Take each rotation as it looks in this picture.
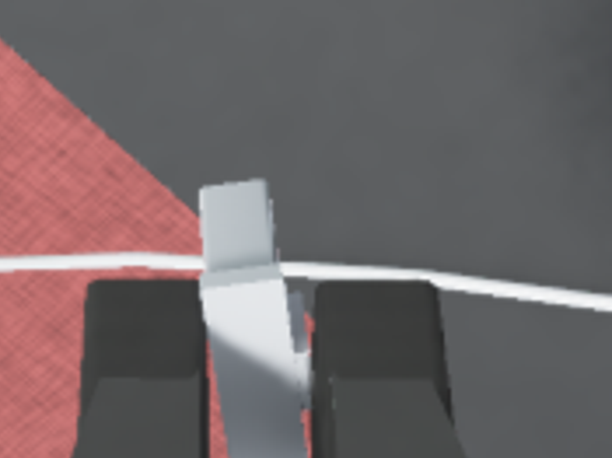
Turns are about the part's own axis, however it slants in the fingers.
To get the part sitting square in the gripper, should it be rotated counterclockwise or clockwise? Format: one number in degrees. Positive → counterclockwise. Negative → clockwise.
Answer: -8
